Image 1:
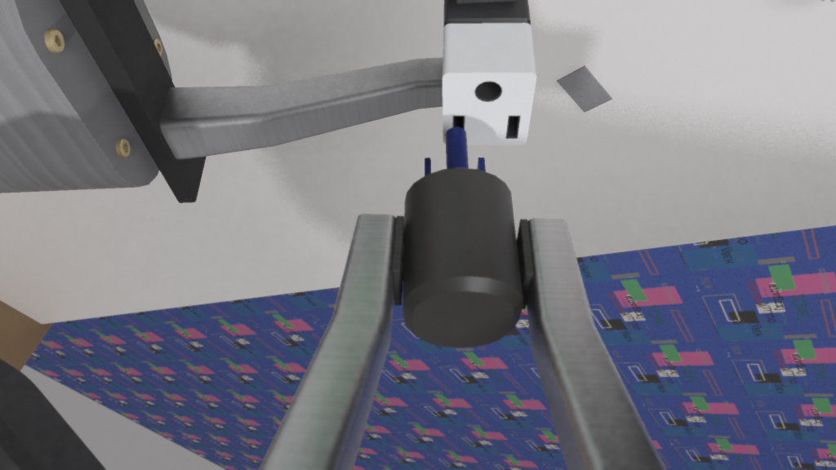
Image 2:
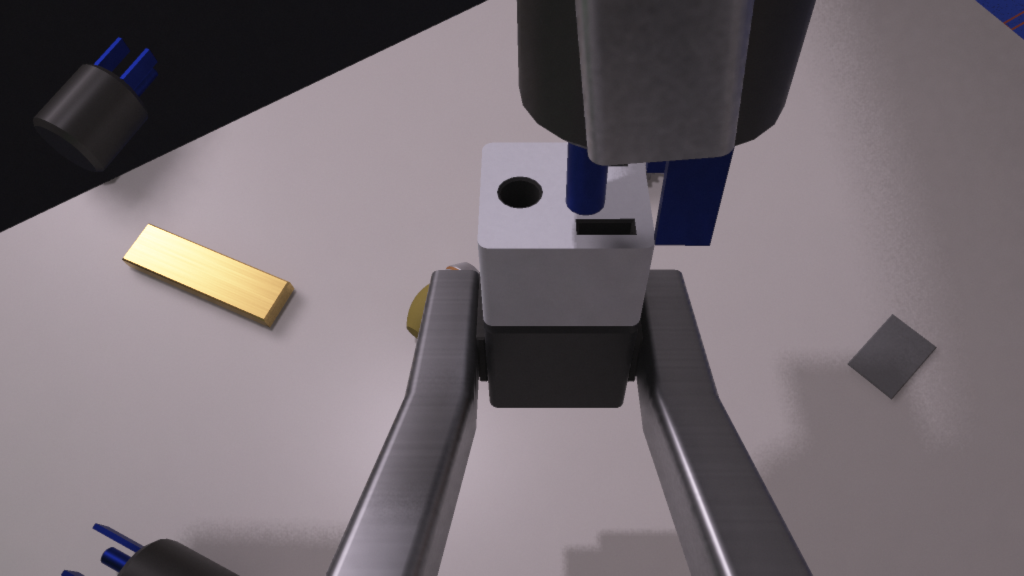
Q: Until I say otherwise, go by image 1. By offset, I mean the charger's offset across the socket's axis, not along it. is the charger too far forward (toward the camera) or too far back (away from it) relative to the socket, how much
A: too far back, 7.7 mm
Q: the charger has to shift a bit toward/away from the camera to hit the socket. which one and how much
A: toward, 7.7 mm
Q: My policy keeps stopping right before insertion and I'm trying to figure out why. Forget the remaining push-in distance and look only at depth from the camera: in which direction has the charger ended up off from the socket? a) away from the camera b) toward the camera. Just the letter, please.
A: a
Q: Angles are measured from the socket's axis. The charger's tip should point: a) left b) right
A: b
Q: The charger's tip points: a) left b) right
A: a
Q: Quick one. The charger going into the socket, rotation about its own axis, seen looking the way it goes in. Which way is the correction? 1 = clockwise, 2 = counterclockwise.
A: 2
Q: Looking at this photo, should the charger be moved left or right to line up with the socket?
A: It should be moved right.
